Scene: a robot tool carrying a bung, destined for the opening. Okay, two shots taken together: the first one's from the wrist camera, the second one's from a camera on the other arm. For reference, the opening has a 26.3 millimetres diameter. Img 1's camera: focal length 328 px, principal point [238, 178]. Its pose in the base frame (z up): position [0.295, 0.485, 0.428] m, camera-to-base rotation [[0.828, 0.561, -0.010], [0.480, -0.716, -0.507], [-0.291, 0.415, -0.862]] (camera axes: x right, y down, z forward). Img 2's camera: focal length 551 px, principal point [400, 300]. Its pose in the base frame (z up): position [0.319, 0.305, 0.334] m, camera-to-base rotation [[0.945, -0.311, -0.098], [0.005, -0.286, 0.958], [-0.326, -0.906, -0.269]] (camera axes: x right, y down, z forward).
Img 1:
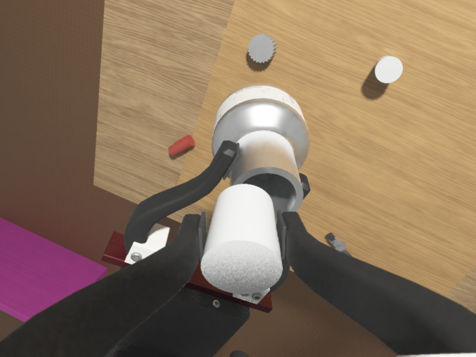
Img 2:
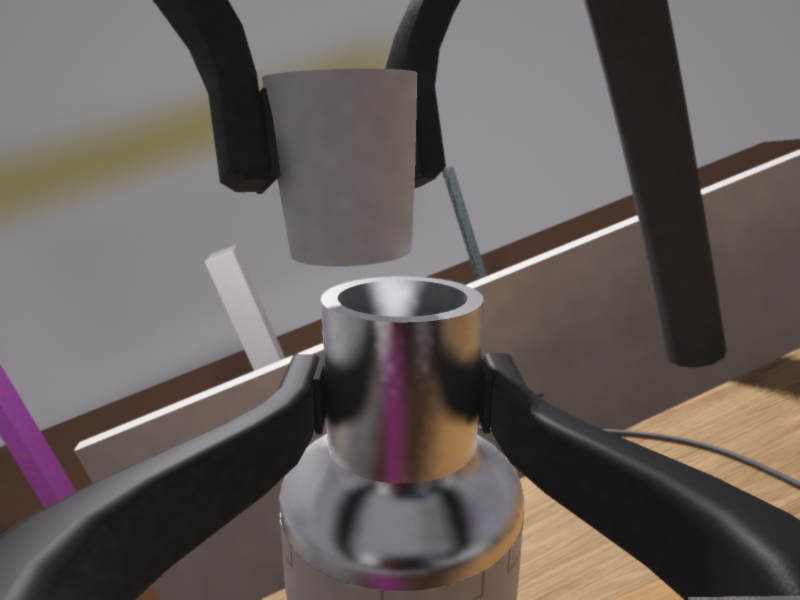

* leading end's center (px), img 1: [244, 207]
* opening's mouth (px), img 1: [266, 197]
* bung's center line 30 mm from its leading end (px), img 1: [241, 265]
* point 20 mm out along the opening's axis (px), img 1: [269, 230]
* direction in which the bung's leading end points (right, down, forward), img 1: [0.05, -0.58, 0.81]
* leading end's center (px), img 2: [351, 251]
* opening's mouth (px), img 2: [402, 296]
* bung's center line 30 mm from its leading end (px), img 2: [341, 85]
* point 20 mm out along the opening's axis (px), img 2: [402, 196]
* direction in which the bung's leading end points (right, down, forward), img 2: [0.03, 0.95, 0.31]
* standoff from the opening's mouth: 9.7 mm
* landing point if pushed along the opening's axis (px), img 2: [352, 299]
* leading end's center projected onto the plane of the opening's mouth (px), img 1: [244, 192]
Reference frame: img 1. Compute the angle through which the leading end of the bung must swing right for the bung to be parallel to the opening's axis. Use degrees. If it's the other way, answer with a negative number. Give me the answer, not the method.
-2
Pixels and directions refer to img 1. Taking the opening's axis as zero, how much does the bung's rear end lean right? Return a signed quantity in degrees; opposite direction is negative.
-2
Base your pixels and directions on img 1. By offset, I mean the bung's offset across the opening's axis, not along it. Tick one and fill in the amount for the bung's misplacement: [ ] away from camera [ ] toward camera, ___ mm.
Toward camera, 3.6 mm
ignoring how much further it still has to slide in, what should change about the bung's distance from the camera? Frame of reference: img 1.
make it farther
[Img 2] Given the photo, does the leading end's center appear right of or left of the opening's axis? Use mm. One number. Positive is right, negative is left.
-9.9
